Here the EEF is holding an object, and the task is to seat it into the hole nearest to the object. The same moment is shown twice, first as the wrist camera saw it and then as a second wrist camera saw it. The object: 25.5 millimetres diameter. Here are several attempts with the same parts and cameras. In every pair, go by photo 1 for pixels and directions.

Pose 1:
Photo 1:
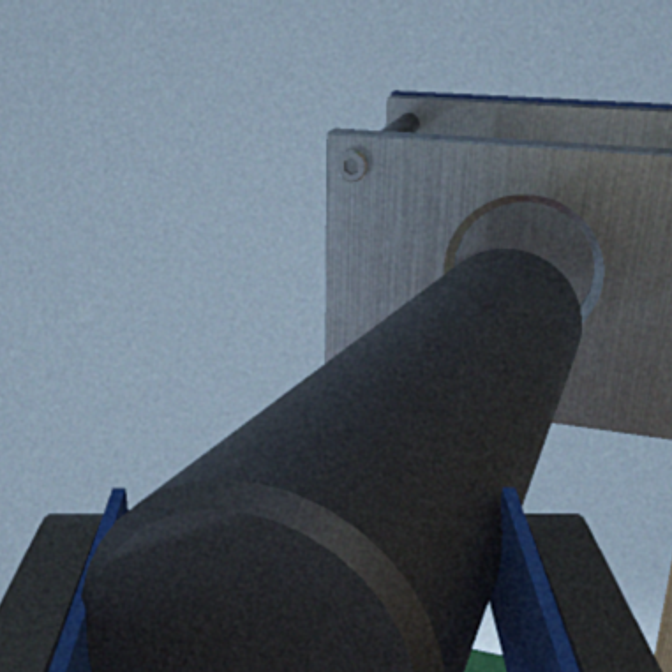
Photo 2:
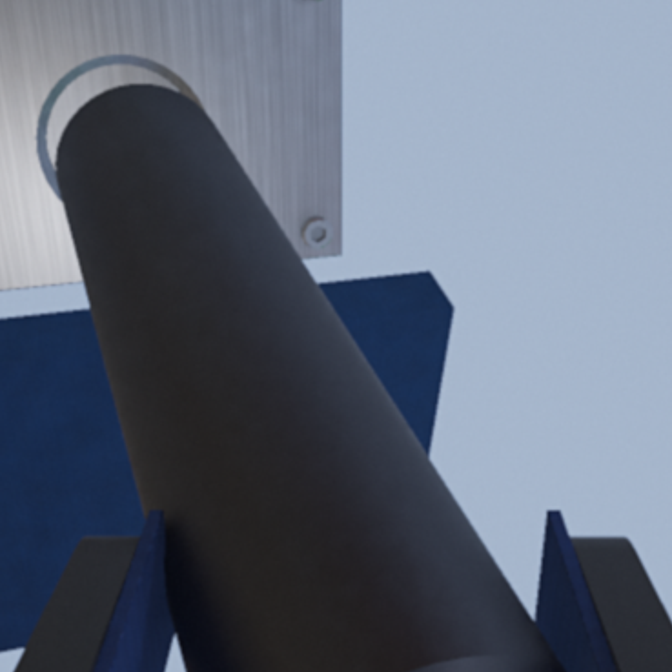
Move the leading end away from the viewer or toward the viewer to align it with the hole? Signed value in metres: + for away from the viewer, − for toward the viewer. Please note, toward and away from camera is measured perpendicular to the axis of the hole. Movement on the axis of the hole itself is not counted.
-0.0019
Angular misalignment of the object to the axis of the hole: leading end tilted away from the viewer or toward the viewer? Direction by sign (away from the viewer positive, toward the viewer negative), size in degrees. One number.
7.6
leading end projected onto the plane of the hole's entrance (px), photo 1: (520, 283)
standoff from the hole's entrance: 0.0217 m

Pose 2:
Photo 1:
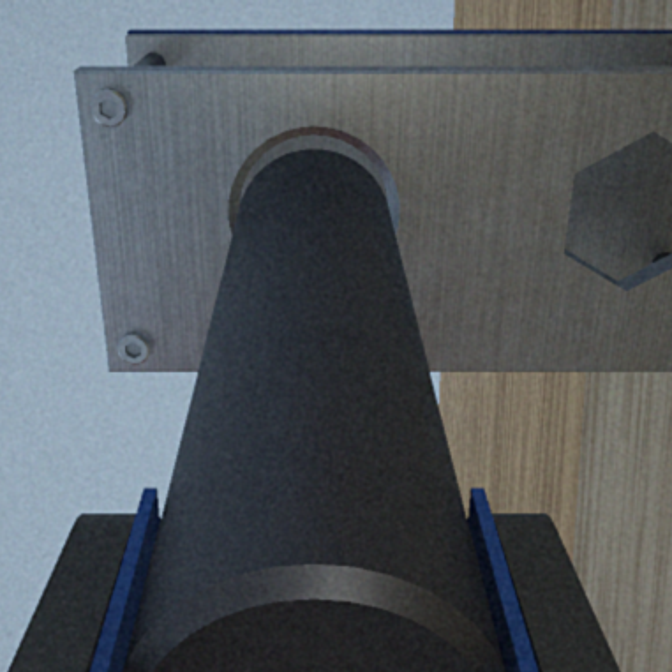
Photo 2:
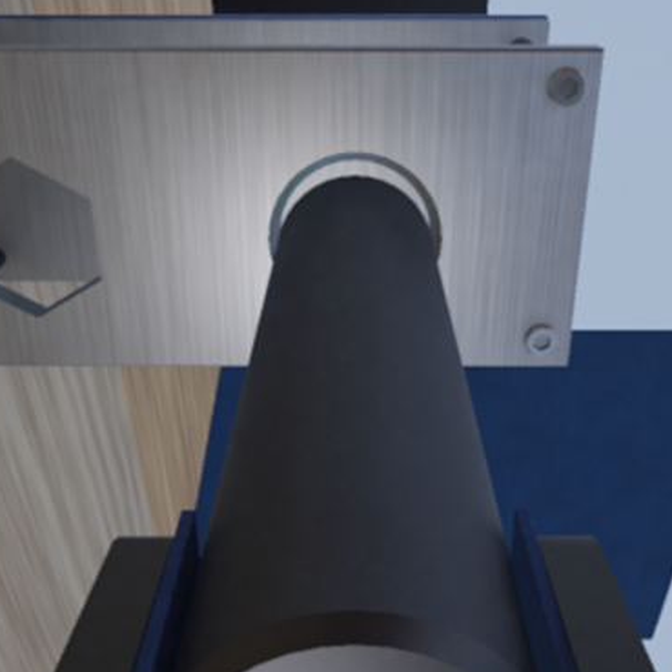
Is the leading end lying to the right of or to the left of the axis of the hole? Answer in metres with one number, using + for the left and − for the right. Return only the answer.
0.0000
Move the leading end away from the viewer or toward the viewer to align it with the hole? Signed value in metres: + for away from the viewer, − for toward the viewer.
0.0000
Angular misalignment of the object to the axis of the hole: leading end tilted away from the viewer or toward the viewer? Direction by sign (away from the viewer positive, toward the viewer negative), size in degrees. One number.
0.0
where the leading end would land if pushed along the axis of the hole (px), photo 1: (313, 214)
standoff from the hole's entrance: 0.0057 m

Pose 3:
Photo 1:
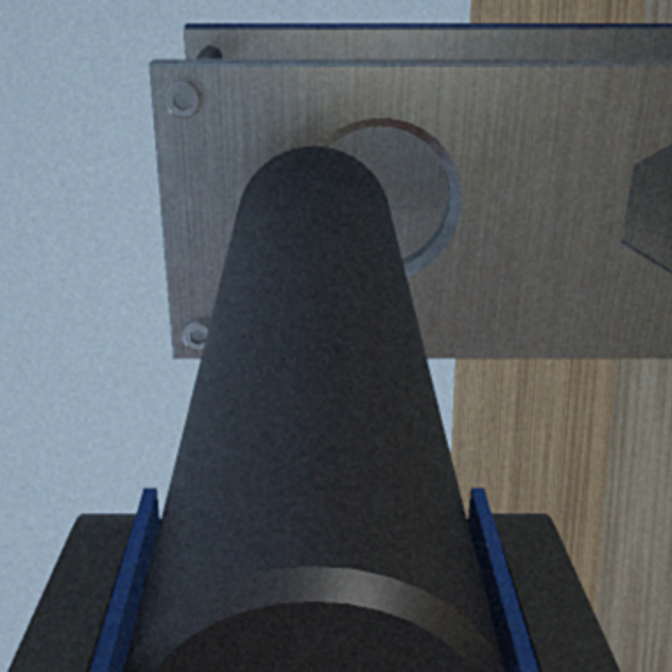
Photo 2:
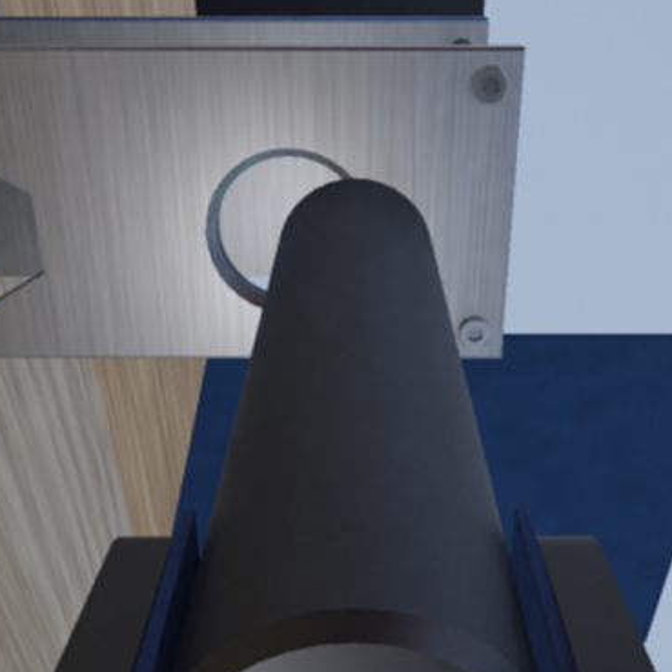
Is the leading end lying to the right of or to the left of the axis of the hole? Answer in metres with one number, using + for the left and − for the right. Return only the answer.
0.0113
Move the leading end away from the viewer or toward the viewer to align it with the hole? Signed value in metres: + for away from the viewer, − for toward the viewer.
0.0015
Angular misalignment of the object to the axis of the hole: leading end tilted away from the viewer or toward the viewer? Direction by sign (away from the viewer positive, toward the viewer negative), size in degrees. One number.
0.0
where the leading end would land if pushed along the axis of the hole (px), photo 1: (313, 203)
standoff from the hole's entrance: 0.0106 m

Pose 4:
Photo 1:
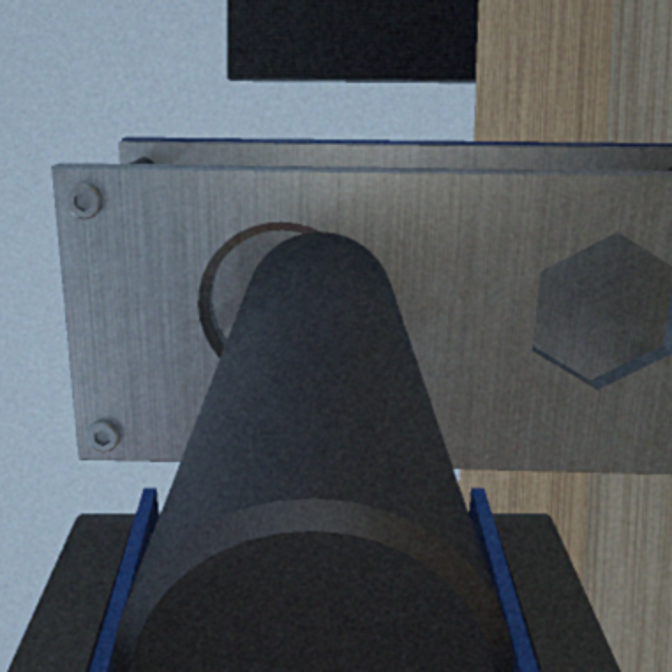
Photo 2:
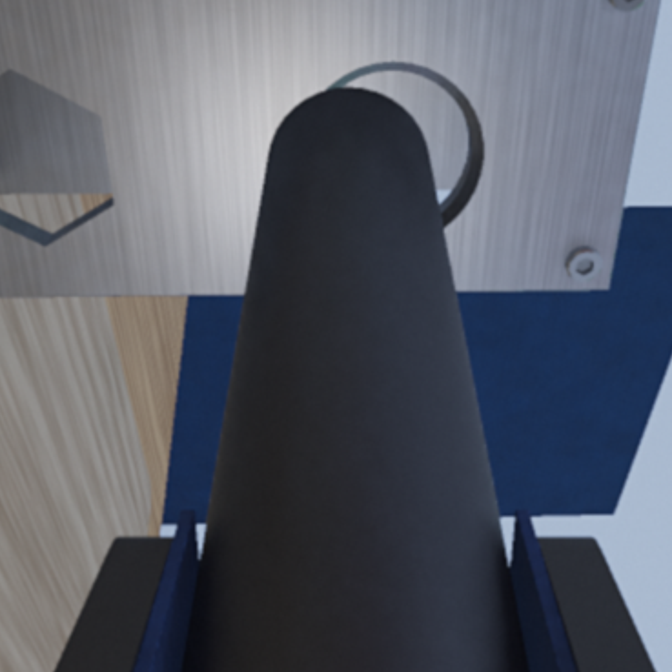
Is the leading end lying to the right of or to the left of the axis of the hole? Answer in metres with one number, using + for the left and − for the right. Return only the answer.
-0.0066
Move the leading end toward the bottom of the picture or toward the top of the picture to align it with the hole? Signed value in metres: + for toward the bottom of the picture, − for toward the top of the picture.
0.0007
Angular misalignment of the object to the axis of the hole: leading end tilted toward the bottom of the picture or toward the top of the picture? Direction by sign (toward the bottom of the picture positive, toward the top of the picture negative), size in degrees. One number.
1.6
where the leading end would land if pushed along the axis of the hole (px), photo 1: (319, 303)
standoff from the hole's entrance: 0.0007 m

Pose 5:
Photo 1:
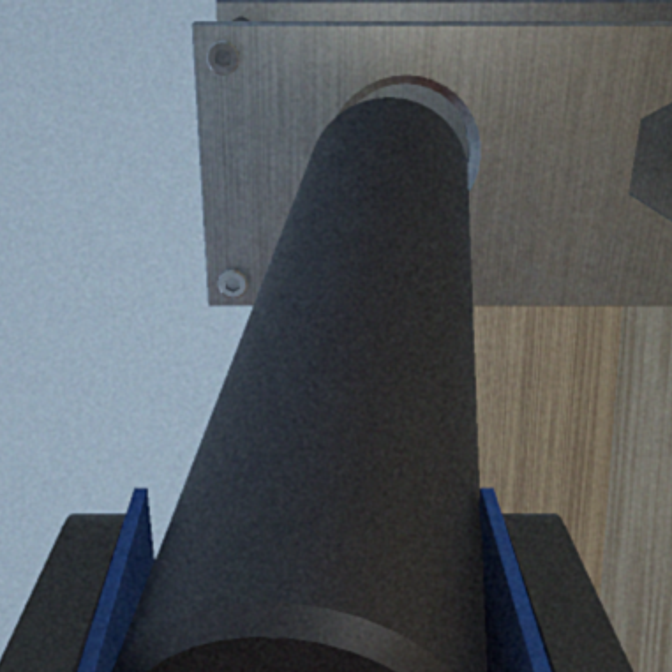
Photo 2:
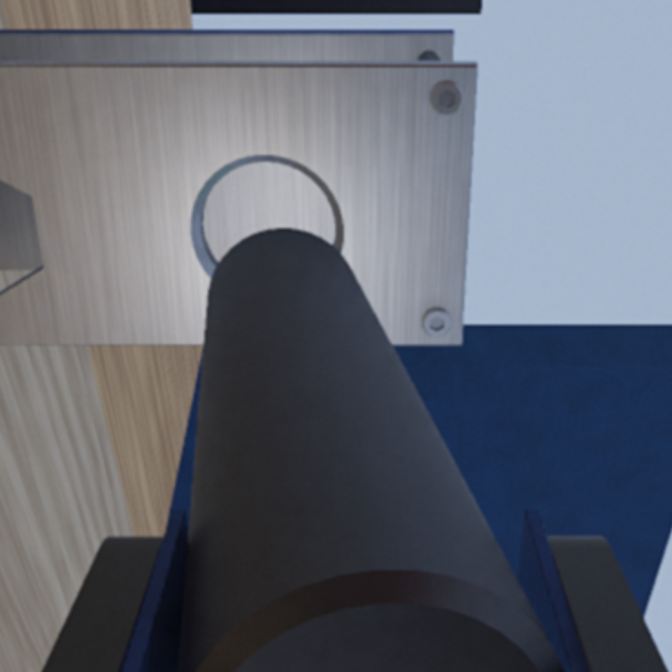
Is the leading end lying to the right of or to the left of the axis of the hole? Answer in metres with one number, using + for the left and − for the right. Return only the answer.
0.0048
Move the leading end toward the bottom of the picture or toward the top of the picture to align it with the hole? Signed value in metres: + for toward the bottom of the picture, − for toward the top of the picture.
0.0035
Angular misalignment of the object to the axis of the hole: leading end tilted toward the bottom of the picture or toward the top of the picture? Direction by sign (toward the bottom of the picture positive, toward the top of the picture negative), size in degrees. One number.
-5.7
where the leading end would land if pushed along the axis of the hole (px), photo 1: (377, 138)
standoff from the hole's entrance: 0.0281 m
